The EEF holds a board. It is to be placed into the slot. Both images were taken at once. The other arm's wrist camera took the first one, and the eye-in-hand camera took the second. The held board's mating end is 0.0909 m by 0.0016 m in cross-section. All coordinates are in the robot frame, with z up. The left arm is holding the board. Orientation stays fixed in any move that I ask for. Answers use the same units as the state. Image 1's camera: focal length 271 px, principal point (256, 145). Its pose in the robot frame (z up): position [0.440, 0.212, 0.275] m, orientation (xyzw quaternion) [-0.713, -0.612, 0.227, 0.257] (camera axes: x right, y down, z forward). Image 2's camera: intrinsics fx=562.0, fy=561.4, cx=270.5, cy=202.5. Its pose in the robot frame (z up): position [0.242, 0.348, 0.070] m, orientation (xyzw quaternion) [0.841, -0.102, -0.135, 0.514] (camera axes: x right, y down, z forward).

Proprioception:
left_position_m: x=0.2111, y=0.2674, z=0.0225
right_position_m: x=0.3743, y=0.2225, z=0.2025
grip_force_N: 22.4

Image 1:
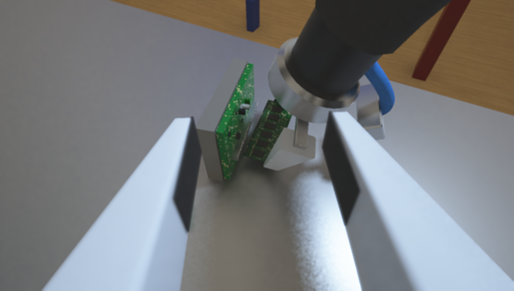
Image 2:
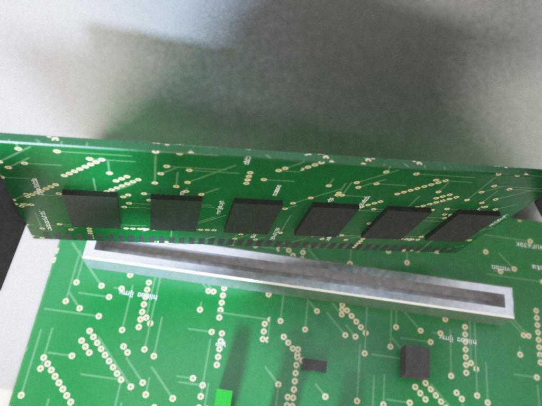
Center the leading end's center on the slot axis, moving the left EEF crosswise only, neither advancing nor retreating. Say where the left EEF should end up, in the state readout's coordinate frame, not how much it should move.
x=0.2205, y=0.2636, z=0.0252
